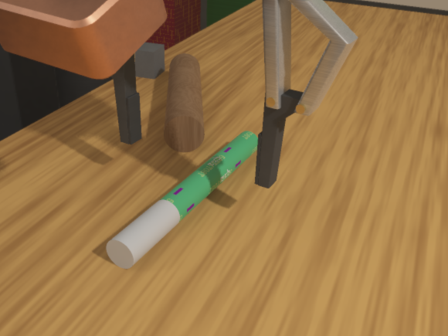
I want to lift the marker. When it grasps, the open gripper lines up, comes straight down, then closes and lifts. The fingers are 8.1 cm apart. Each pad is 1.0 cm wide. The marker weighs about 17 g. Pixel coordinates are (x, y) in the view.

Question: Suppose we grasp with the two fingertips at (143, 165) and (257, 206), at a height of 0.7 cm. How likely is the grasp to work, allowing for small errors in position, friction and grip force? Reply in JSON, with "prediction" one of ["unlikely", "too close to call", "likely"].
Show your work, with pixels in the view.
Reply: Way in: clear.
The fingers overlap it by 0.9 cm from their tips.
Width at the pads: 1.5 cm
Once gripped, the pads press on it head-on.
Weight: about 17 g
Center of mass: (195, 188), 0.5 cm horizontally from the middle of where it's gripped
The pads can hold that.
Answer: {"prediction": "likely"}
